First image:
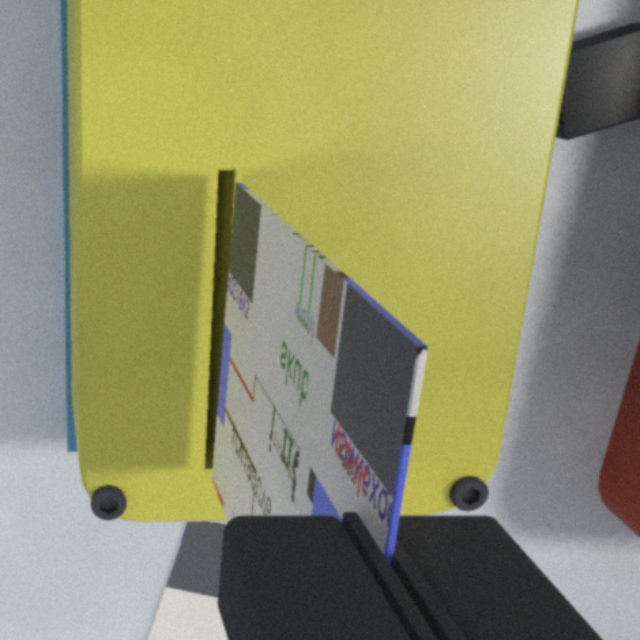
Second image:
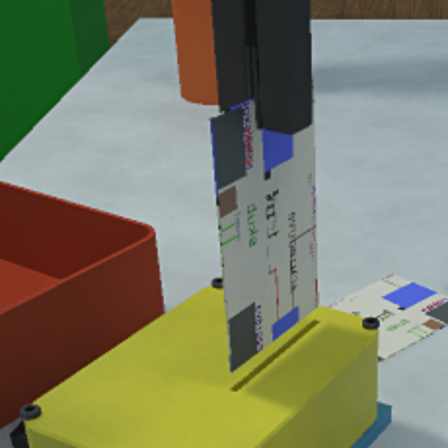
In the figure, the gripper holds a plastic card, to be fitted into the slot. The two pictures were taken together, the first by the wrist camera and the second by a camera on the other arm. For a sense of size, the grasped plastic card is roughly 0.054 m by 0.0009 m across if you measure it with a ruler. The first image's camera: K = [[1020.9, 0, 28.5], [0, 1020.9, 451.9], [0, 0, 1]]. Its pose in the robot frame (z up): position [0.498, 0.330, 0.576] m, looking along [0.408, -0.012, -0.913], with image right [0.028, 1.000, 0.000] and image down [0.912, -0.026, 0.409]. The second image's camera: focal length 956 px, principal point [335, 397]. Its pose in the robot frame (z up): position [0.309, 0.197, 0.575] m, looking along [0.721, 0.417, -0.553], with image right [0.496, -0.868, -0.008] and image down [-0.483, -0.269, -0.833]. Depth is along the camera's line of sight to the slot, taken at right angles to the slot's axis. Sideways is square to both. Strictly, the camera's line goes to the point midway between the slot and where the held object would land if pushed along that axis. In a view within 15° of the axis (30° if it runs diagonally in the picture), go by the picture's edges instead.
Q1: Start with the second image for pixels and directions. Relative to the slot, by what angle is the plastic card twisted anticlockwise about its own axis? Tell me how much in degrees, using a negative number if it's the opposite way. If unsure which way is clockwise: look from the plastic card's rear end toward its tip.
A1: -2
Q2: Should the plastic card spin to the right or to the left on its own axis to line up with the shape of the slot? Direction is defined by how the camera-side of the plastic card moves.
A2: Right
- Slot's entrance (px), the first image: [219, 329]
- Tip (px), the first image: [225, 340]
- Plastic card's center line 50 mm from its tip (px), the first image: [293, 458]
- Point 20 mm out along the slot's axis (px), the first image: [240, 366]
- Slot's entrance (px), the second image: [277, 353]
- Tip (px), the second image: [276, 338]
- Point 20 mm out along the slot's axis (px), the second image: [275, 303]
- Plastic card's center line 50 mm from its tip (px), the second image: [270, 205]
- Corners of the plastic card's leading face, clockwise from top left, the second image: [232, 370], [314, 308], [316, 308], [234, 371]
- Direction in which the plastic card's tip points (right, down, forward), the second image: [0.01, 0.83, 0.55]
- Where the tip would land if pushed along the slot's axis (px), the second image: [277, 353]
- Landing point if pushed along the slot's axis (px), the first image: [219, 329]
